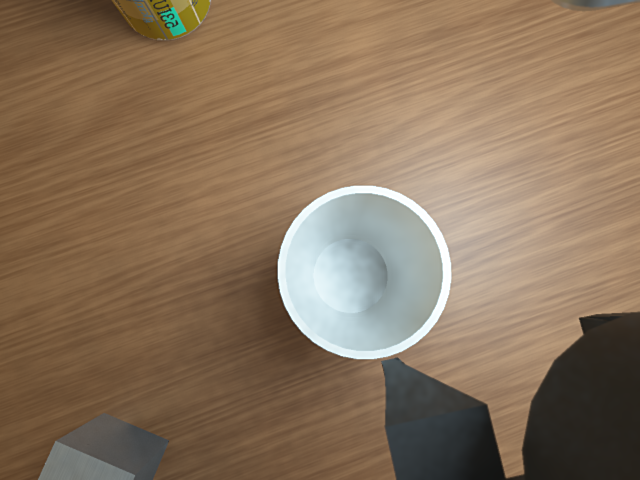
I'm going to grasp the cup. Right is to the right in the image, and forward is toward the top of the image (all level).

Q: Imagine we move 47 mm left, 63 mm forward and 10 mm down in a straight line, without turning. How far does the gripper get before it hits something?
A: All the way
